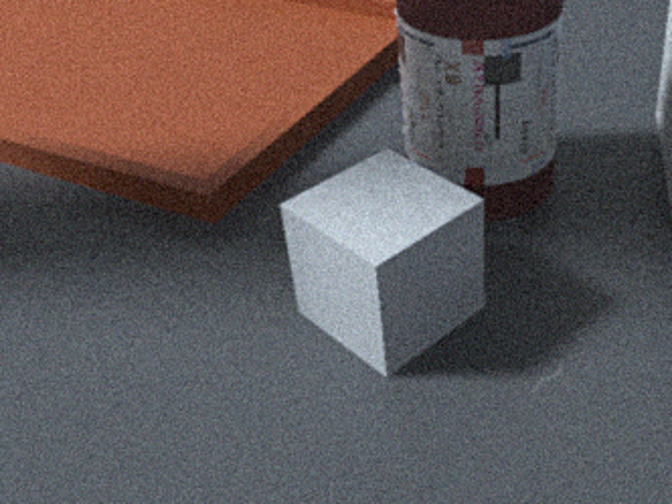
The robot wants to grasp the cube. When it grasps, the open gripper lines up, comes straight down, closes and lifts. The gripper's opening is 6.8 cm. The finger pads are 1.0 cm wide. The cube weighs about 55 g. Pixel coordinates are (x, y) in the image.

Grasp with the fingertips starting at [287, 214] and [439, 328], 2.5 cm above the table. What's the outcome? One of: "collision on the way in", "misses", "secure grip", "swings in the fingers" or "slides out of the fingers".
secure grip
